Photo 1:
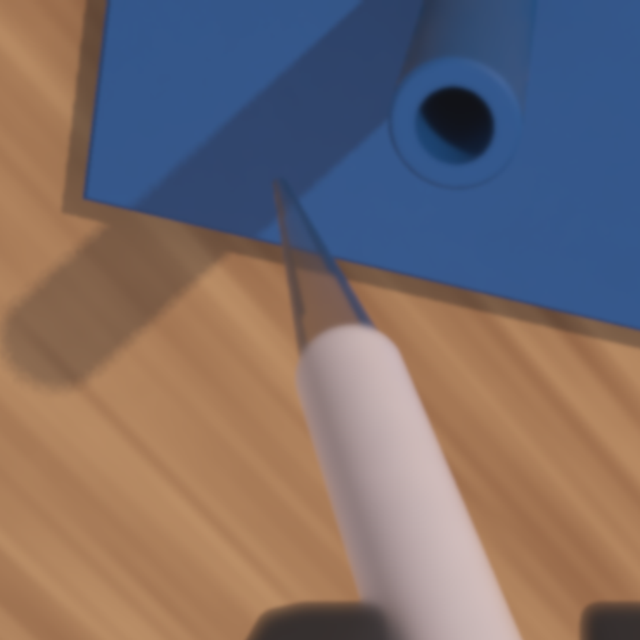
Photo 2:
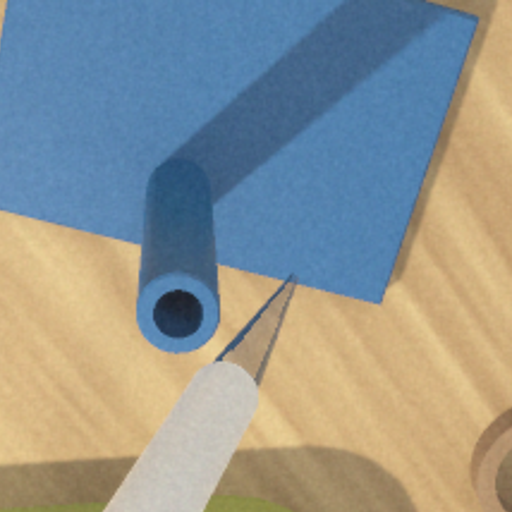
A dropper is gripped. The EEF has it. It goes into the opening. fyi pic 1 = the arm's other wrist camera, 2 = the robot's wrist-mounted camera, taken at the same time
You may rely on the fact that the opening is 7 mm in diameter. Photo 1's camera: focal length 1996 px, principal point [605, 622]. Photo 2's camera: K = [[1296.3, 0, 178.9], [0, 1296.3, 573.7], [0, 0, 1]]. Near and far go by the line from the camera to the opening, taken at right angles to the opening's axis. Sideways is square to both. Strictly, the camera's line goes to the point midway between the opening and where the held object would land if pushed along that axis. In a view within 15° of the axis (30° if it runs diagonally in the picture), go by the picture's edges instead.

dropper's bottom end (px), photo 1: [280, 184]
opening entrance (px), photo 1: [454, 125]
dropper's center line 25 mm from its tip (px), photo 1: [317, 287]
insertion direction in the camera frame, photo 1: [0.00, -0.51, 0.86]
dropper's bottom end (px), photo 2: [293, 278]
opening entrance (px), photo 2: [178, 314]
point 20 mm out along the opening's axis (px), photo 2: [178, 369]
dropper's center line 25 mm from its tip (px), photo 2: [256, 340]
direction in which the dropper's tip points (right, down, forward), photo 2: [0.25, -0.49, 0.83]
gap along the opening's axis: 0.3 mm
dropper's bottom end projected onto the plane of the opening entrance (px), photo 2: [293, 277]
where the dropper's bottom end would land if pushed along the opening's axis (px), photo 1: [280, 183]

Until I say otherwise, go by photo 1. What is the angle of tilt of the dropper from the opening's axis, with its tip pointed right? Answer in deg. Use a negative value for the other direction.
-14

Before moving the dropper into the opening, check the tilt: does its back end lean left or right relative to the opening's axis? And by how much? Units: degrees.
right, 14 deg

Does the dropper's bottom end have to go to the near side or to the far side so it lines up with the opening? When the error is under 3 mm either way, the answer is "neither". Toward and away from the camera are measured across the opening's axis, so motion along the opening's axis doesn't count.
near side

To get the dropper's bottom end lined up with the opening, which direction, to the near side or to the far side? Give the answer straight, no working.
near side

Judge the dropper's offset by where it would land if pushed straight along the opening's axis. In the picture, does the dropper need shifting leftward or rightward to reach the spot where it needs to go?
It needs shifting rightward.

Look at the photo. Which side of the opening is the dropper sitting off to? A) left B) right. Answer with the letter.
A
